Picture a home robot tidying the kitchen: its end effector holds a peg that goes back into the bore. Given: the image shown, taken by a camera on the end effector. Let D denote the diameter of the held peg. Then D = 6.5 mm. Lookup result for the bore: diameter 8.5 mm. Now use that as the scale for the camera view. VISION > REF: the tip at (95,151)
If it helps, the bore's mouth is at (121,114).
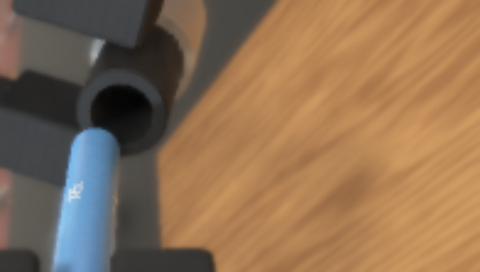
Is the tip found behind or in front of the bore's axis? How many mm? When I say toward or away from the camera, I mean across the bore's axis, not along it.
5.4 mm behind

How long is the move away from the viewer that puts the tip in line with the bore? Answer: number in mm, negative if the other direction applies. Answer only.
-5.4

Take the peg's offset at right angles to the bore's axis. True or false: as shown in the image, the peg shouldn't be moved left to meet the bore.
True

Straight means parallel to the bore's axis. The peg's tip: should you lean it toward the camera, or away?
toward

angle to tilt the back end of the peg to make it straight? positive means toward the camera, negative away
-4°

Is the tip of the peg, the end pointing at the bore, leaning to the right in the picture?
No

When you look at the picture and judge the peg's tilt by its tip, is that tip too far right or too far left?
The tip is too far left.
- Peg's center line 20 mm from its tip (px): (88,216)
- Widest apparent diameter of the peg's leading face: 49 px
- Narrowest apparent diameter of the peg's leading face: 45 px
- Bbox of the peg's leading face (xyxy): [71, 128, 119, 173]
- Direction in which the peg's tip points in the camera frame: [0.06, -0.47, 0.88]
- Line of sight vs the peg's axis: 22°
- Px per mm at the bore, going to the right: 7.6
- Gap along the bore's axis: 2.0 mm
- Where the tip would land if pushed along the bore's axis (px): (97,145)
